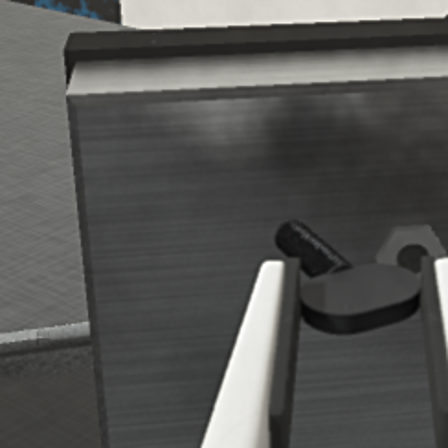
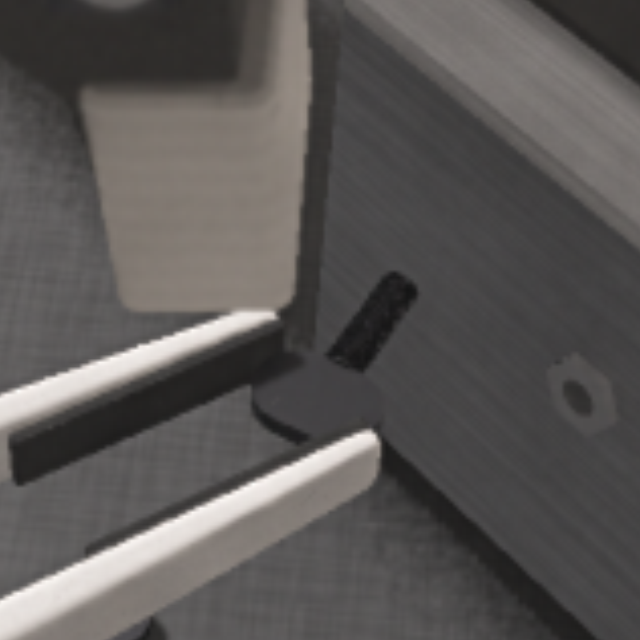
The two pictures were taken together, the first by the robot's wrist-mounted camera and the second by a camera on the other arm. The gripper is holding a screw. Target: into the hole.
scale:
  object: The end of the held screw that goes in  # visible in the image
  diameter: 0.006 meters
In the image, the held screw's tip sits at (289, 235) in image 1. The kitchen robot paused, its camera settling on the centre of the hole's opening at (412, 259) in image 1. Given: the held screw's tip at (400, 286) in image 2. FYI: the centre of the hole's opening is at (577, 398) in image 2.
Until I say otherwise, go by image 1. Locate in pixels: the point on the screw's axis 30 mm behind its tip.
(378, 314)
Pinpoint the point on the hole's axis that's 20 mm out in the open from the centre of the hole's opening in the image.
(433, 310)
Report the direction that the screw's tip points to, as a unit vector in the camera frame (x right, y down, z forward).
[-0.49, -0.31, 0.81]
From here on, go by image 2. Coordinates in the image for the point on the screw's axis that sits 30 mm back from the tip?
(297, 429)
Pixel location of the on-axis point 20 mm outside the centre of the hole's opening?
(479, 464)
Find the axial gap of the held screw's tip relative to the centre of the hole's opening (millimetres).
15.6 mm
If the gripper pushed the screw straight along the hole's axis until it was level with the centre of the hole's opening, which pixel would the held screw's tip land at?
(479, 239)
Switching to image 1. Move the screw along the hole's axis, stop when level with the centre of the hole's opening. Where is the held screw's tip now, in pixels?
(283, 198)
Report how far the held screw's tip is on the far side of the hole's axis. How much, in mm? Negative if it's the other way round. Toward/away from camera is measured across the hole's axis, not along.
-19.3
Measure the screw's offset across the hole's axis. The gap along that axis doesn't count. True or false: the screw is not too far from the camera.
True
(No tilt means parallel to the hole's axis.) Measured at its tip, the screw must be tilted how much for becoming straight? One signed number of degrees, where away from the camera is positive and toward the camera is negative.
+6°
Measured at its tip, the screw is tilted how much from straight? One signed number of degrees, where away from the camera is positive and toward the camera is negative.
-6°
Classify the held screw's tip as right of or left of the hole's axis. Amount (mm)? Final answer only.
left, 19.3 mm
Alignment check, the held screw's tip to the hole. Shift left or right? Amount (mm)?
right, 19.3 mm
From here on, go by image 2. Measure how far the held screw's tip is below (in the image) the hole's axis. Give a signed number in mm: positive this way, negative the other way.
-27.3
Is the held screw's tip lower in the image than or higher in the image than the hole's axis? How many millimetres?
higher, 27.3 mm
